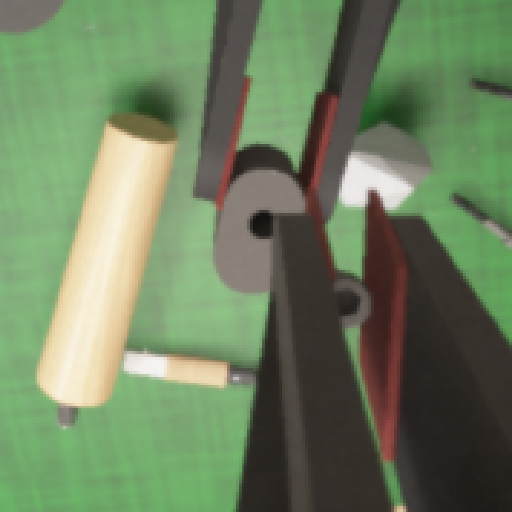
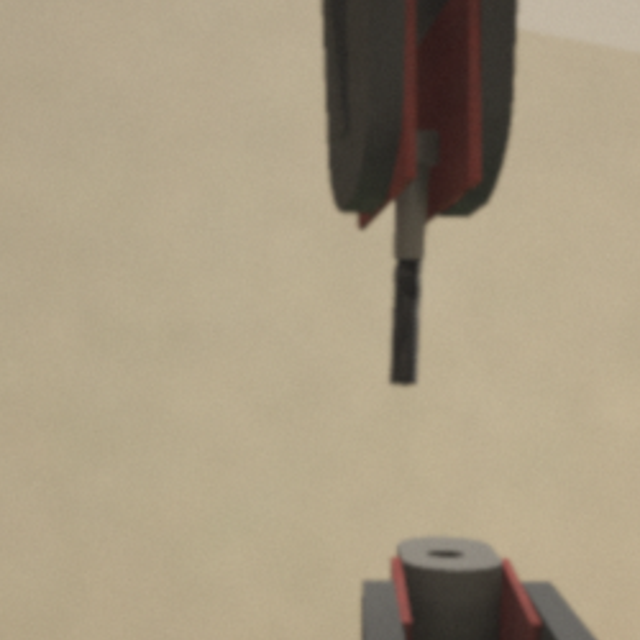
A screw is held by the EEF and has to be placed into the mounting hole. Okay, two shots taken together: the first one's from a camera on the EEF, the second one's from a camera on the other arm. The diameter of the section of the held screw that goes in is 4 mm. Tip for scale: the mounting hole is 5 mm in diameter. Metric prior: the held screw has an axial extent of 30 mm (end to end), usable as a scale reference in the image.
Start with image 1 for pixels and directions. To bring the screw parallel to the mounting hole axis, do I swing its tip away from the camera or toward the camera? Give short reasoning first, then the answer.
If it were straight, the screw would be seen about 19° from end-on
It's seen about 11° from end-on
Its back end leans 19 - 11 = 8° toward the camera, so its tip points away from the camera
Answer: toward
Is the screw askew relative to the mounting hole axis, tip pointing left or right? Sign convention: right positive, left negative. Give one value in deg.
-4
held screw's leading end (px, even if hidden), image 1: (315, 264)
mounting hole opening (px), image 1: (263, 224)
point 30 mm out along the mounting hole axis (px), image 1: (272, 284)
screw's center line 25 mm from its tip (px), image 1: (339, 295)
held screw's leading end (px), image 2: (403, 383)
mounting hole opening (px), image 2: (445, 553)
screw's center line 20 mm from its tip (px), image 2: (410, 219)
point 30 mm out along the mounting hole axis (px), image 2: (452, 325)
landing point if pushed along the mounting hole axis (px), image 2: (399, 556)
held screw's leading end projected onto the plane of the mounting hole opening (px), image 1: (303, 221)
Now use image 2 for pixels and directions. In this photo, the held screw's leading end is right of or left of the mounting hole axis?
left
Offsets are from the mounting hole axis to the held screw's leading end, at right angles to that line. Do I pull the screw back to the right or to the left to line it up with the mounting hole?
right
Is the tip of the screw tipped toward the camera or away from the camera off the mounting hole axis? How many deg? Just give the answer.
away, 10°
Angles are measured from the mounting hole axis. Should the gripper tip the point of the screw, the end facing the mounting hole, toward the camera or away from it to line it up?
Toward the camera
